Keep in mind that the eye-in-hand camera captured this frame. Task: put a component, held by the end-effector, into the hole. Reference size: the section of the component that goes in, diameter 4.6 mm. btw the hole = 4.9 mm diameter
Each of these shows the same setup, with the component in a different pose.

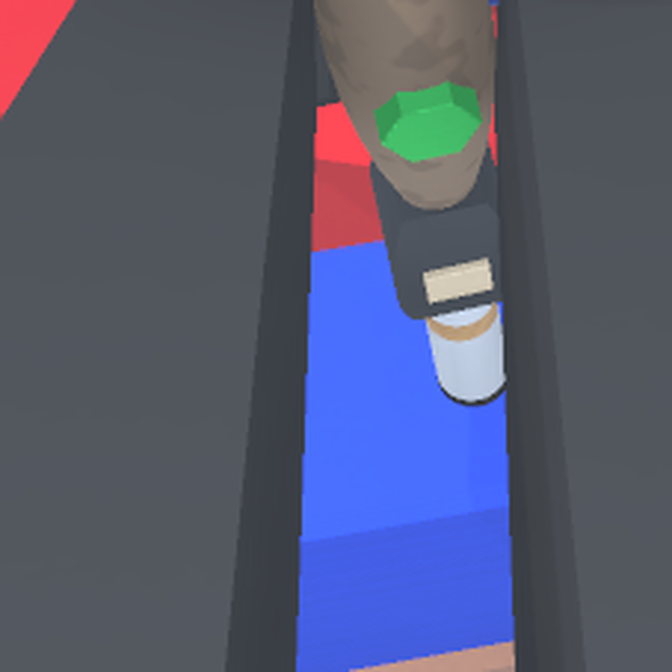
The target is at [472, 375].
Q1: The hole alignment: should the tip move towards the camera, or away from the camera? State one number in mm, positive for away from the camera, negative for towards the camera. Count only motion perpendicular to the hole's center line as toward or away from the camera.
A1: 3.4
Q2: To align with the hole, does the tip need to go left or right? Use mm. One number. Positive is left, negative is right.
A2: 0.0
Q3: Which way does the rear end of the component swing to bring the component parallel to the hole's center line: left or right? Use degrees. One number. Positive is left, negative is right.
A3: -6
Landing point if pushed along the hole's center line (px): [470, 420]
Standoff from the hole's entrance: 6.9 mm

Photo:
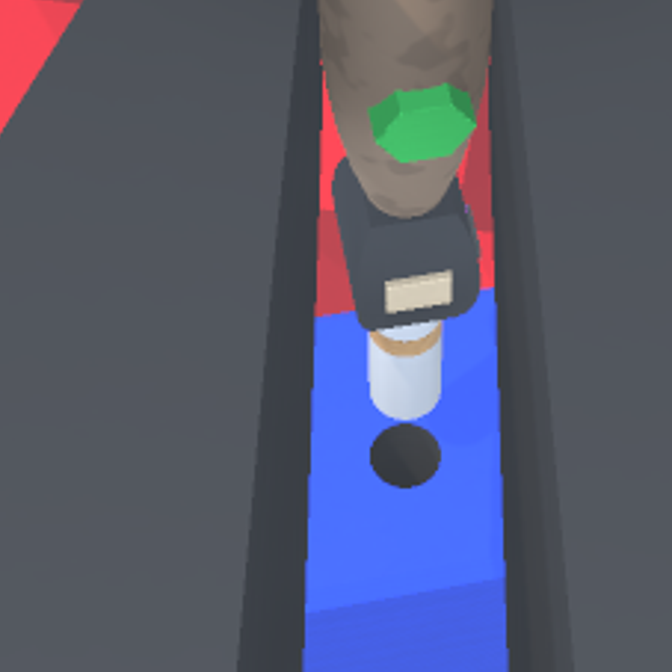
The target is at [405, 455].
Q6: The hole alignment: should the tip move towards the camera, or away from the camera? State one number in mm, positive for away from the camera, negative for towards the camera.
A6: 0.0
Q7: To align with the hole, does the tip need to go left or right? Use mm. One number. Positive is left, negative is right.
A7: 0.0
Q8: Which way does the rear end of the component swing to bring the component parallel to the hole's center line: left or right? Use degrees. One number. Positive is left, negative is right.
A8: 0
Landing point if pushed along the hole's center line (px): [405, 455]
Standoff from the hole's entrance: 9.3 mm

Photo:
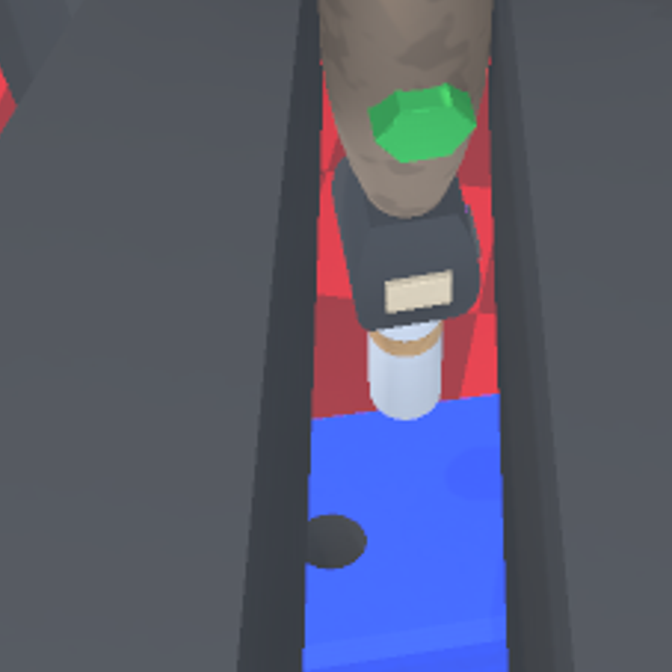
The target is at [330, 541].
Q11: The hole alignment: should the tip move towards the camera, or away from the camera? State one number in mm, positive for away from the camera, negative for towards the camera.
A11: -2.0
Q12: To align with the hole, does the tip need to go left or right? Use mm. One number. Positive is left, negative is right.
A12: 5.1
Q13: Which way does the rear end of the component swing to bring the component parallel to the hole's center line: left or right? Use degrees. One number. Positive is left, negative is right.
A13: 0
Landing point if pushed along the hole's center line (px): [405, 517]
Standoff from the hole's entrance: 12.1 mm

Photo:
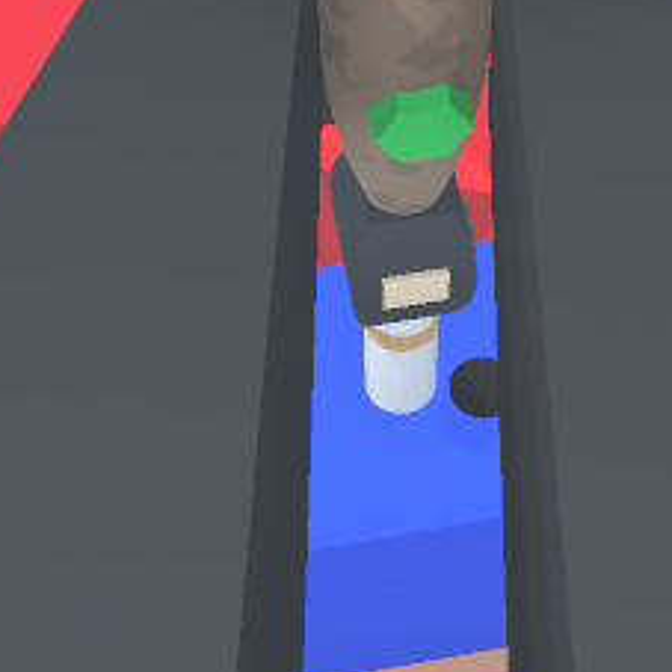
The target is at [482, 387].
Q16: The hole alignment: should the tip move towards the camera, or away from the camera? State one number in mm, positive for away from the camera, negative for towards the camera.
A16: 6.5
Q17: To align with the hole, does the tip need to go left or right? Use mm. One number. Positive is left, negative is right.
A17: -5.5
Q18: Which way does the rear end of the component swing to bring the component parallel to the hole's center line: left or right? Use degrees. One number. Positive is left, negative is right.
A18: 0
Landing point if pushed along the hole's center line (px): [401, 468]
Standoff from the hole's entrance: 12.1 mm

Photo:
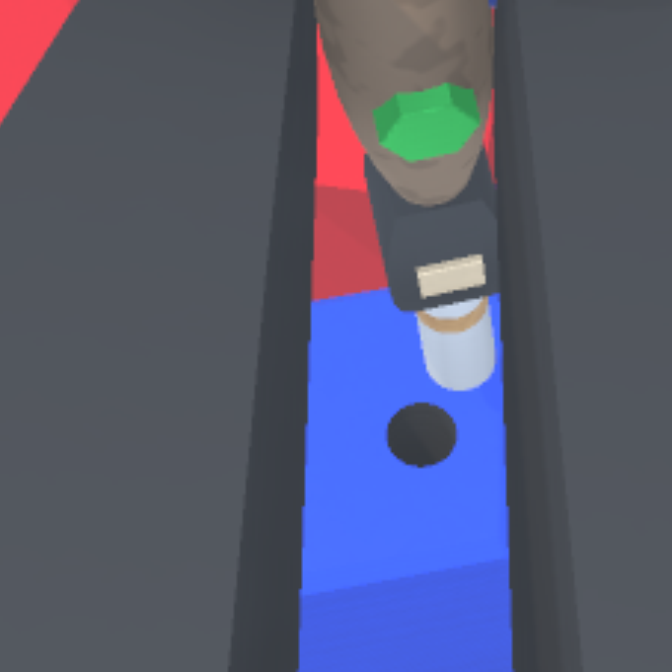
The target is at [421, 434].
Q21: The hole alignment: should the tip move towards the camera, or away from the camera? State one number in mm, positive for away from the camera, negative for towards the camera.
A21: -0.7
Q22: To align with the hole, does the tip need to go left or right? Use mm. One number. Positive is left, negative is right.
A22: 2.7
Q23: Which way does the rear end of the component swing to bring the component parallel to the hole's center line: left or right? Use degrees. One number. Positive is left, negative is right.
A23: -4
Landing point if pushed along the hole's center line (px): [460, 424]
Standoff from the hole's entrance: 9.1 mm

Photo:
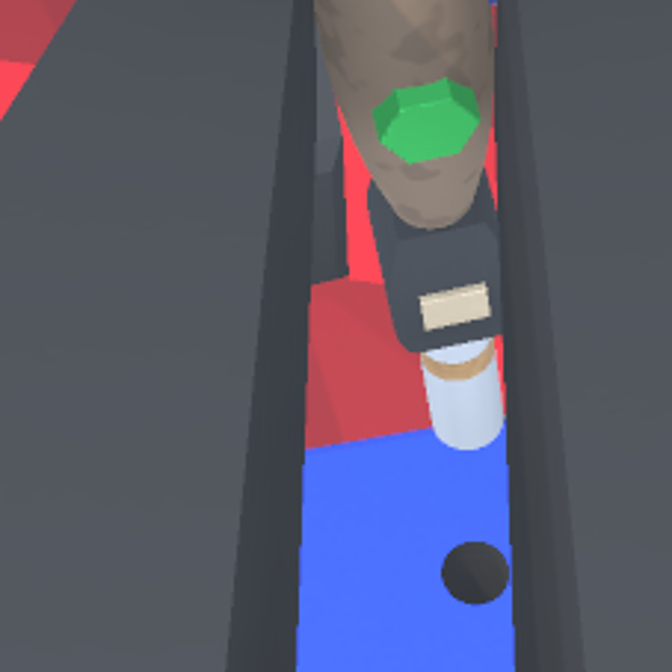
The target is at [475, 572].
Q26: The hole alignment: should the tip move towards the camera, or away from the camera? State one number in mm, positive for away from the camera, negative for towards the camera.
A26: -0.4
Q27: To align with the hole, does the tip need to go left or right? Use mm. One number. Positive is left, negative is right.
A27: -0.9
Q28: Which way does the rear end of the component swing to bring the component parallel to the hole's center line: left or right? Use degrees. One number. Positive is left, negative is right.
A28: -6
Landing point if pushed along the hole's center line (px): [462, 566]
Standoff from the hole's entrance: 21.9 mm
